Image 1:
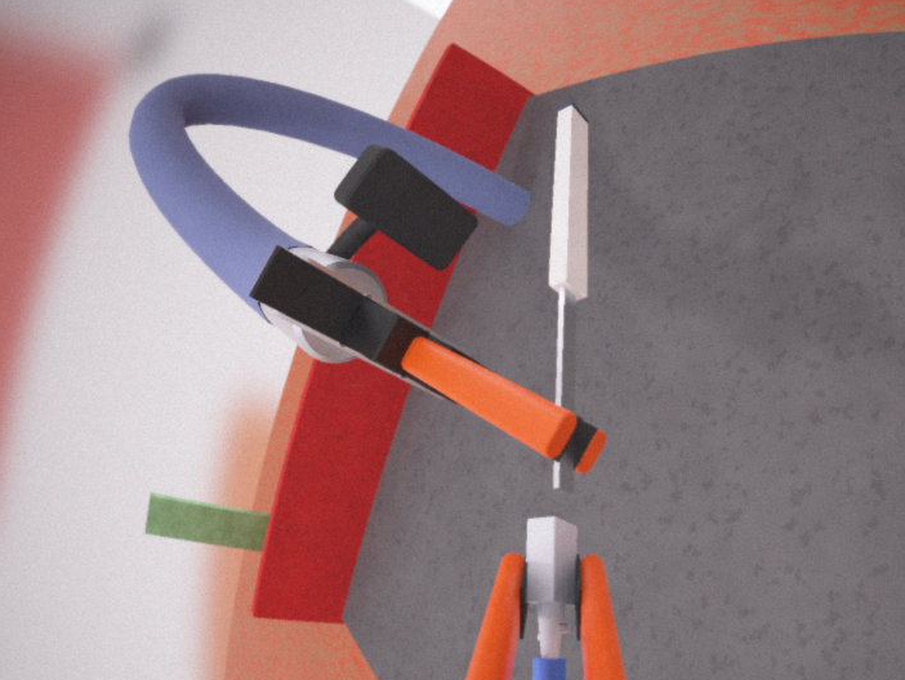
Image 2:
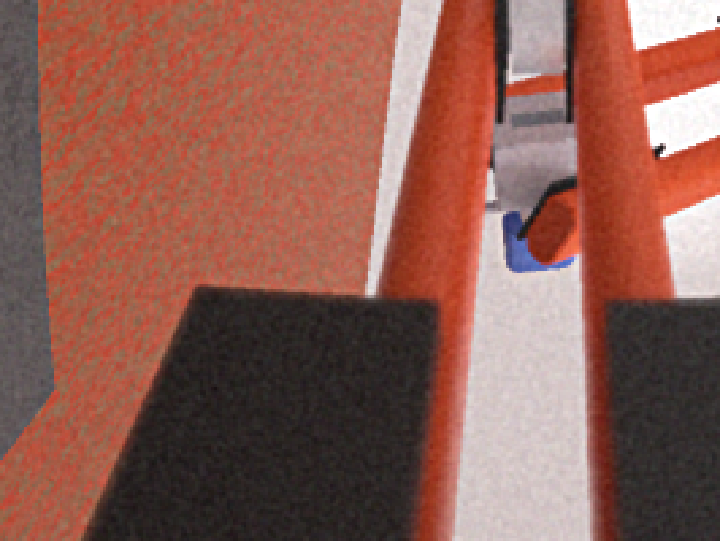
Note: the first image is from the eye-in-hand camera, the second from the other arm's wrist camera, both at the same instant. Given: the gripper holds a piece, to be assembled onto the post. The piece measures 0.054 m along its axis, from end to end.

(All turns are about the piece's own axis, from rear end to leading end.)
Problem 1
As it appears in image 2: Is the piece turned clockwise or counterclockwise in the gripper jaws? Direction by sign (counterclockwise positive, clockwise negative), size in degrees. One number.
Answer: -28
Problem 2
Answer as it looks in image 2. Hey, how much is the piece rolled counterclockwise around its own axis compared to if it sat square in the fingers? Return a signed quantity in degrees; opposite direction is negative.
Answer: -28
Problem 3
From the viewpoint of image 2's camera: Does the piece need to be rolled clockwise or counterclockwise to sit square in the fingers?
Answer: Counterclockwise
